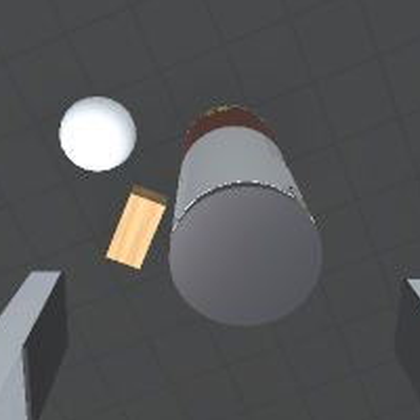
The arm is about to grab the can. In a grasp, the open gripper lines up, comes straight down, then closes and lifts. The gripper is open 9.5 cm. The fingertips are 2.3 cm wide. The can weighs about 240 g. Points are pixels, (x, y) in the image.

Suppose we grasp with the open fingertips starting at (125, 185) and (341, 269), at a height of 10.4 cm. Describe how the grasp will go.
It's held firmly, and lifts cleanly.
